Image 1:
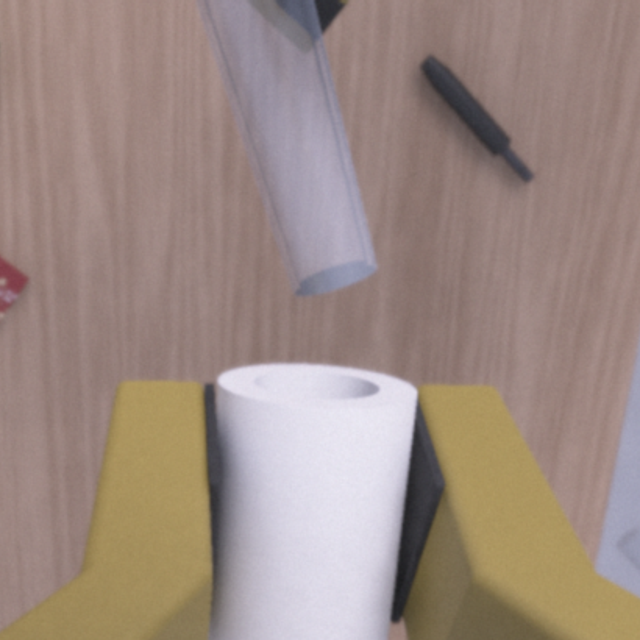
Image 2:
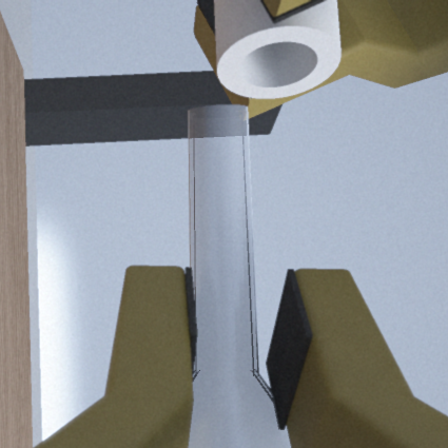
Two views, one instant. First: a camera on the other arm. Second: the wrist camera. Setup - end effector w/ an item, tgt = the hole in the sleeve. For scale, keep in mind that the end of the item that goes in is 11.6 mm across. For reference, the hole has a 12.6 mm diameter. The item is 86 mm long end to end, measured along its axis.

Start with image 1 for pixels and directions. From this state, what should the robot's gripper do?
Swing the item's back end 20.6° right and 6.2° away from the camera, pivoting on its tip. Shift the item 1 mm left and 11 mm toward the camera. Then guide it straight in.
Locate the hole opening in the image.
(316, 384)
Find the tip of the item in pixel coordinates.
(334, 280)
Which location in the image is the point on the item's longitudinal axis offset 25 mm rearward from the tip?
(265, 39)
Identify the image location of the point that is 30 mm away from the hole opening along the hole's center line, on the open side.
(343, 56)
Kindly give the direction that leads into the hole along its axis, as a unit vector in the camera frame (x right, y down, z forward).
[-0.04, 0.95, 0.32]
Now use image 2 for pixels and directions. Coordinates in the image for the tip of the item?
(217, 109)
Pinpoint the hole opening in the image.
(277, 66)
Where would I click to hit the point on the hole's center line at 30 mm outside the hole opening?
(288, 243)
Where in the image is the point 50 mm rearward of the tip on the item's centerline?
(225, 414)
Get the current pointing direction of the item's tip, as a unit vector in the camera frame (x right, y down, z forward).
[-0.05, -0.98, -0.20]
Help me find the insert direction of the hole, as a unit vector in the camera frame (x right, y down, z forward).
[-0.02, -0.99, 0.17]
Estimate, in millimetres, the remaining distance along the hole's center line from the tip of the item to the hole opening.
9 mm
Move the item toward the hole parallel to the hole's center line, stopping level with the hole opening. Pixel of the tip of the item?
(215, 55)
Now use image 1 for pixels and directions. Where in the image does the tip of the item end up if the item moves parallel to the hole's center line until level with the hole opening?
(327, 364)
